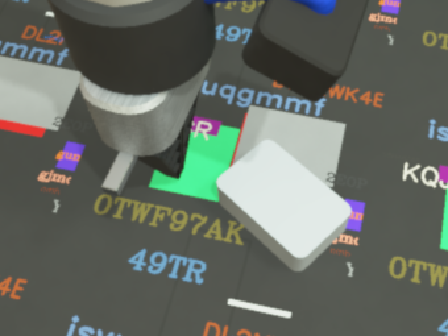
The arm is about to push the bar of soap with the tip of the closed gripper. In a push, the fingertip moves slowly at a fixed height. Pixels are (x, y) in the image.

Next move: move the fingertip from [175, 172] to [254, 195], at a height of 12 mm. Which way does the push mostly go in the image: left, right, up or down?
right

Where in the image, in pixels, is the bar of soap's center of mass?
[282, 204]

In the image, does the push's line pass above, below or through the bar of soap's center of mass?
Through it

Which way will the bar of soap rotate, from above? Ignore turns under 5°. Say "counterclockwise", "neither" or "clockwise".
neither
